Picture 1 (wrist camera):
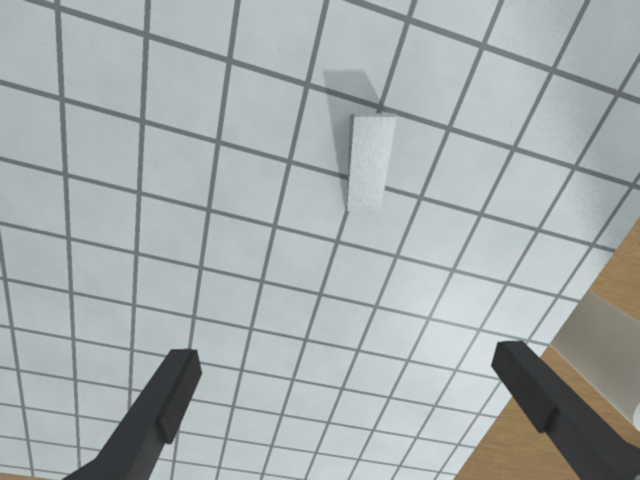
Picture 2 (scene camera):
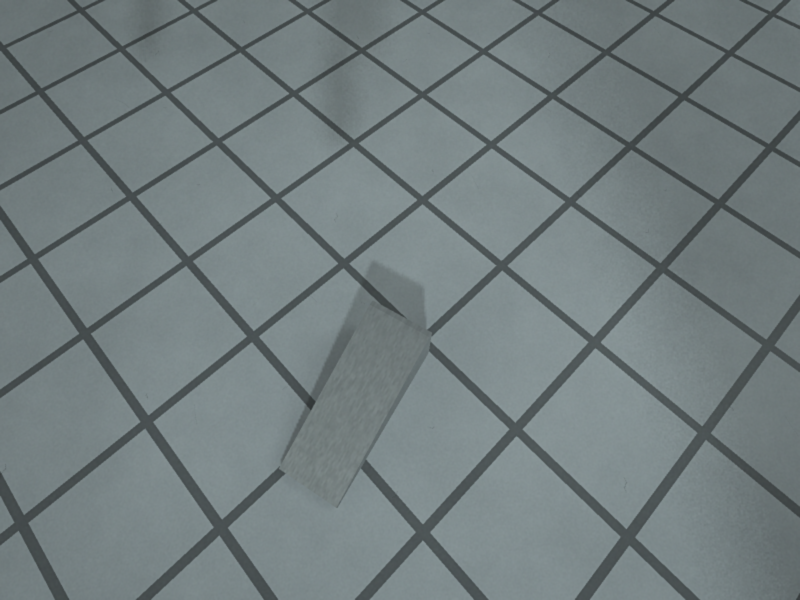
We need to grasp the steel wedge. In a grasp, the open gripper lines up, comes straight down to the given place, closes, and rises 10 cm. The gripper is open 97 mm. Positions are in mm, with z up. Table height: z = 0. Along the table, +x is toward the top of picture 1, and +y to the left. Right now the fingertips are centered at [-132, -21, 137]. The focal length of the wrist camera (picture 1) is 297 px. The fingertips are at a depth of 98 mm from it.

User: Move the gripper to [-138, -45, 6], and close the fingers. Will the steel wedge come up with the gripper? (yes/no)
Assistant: no
